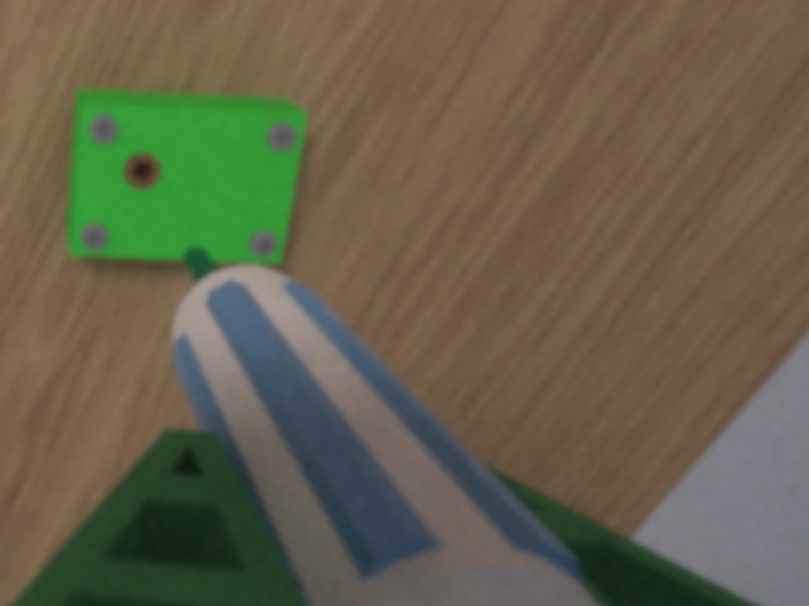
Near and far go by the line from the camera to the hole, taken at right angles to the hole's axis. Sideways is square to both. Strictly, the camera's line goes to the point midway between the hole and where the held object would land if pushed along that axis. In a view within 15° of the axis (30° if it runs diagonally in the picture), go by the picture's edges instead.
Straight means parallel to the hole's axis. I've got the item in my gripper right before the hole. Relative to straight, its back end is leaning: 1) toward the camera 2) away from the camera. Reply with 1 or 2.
1
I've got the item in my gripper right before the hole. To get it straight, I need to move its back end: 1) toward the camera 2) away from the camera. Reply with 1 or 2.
2
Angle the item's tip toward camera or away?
toward
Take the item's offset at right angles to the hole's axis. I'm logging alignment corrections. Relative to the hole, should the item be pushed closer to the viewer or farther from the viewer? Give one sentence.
It should be pushed farther from the viewer.
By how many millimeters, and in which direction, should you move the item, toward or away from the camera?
1.3 mm away from the camera
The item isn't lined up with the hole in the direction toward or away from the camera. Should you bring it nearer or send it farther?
Farther
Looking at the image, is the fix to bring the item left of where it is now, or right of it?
The fix is to bring it left.
